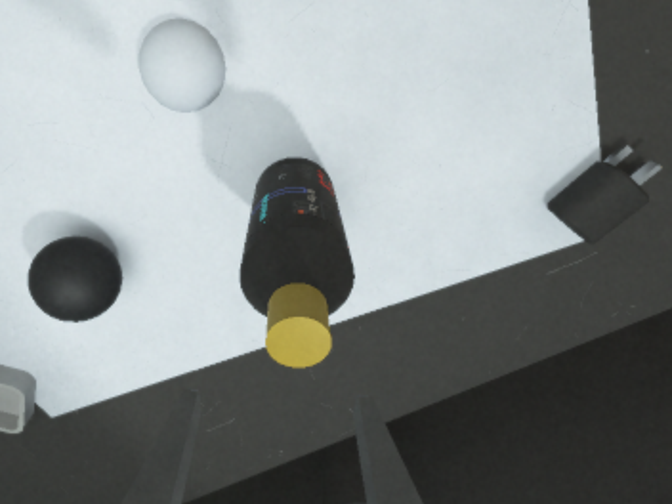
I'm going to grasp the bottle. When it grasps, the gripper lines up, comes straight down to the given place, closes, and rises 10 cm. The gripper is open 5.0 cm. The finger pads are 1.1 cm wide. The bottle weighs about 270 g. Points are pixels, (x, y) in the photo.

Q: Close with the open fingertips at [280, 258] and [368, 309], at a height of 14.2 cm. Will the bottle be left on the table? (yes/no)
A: yes
